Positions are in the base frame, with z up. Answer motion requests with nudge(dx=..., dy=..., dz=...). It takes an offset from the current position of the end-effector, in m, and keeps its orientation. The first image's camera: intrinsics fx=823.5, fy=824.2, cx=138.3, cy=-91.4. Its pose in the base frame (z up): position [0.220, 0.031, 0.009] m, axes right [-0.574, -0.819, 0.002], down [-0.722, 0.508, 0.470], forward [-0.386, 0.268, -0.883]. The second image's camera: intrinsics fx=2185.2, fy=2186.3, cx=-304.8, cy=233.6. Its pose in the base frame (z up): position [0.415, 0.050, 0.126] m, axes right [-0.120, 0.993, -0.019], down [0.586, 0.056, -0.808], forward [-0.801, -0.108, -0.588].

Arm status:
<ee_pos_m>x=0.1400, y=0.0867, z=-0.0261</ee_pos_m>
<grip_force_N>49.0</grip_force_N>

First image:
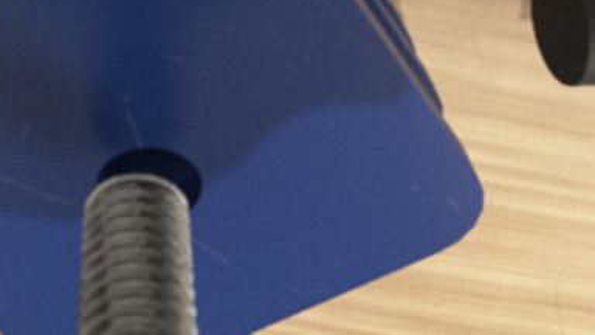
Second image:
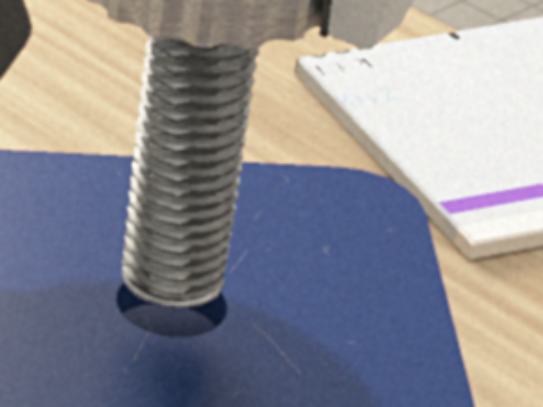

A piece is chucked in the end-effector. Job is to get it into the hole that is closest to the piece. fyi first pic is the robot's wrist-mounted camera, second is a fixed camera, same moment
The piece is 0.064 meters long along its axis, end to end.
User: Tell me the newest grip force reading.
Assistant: 49.0 N
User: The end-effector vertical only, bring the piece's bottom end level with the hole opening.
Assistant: nudge(dx=0.0000, dy=0.0000, dz=-0.0084)
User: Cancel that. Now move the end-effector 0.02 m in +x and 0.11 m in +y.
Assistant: nudge(dx=0.0200, dy=0.1100, dz=0.0000)
